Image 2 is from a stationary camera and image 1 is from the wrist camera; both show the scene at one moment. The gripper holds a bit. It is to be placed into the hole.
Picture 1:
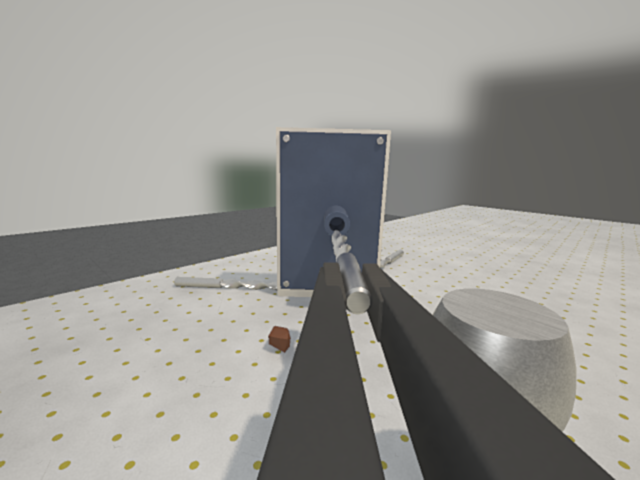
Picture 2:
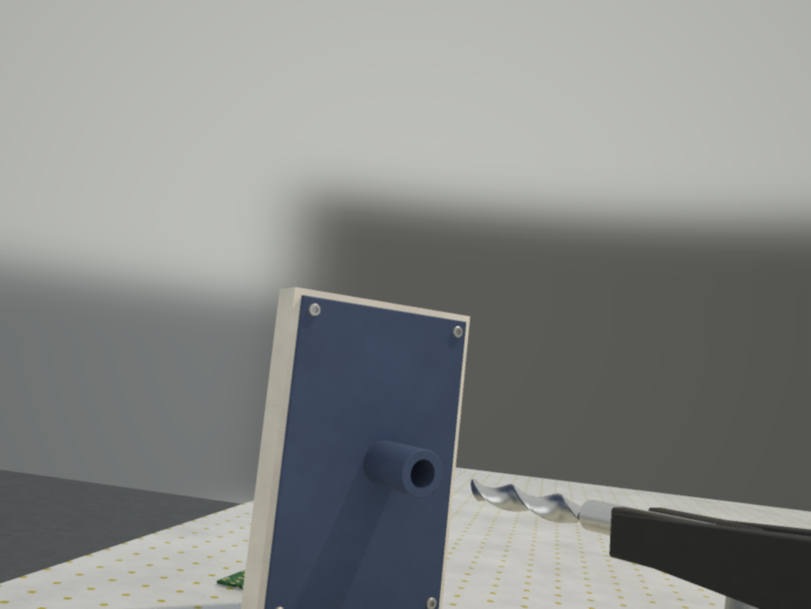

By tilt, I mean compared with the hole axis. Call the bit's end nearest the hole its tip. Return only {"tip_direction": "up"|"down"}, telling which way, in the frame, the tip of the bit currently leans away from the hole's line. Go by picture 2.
{"tip_direction": "down"}
